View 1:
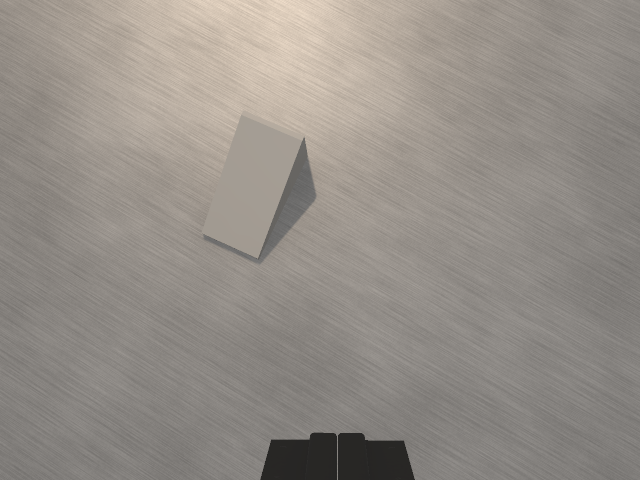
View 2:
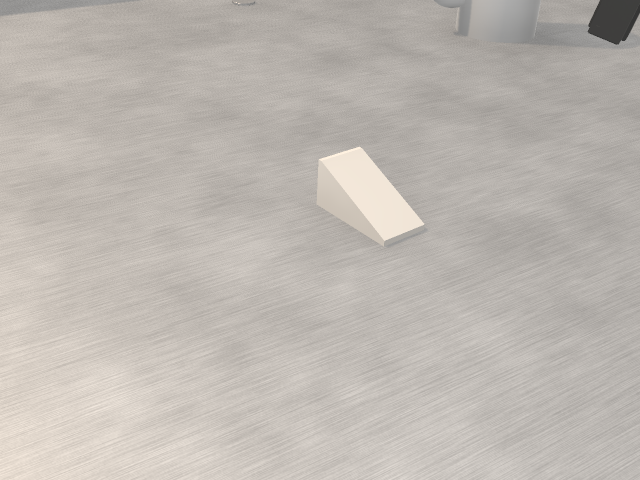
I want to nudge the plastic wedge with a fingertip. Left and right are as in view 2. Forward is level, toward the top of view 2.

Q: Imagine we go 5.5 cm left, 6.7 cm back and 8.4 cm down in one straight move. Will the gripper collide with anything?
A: No.
